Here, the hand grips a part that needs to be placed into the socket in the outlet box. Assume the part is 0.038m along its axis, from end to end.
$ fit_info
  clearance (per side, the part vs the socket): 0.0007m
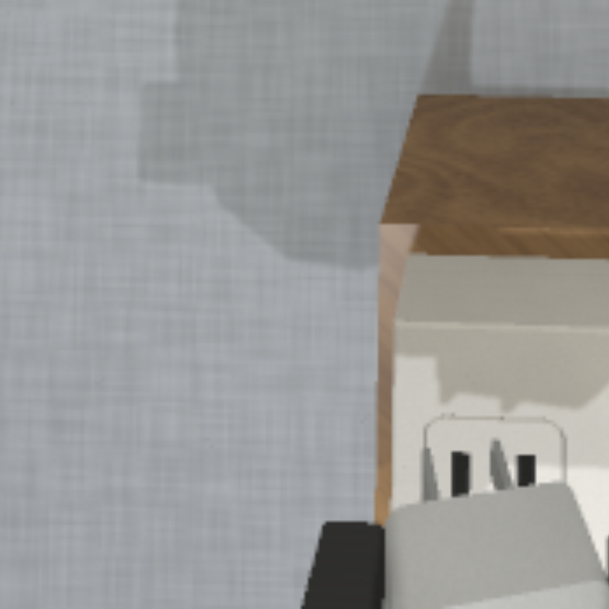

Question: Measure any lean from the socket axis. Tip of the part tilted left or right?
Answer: Left

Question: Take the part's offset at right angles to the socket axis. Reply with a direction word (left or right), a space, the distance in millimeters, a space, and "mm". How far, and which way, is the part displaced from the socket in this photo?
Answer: left 6 mm

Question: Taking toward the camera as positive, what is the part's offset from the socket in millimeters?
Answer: 11 mm
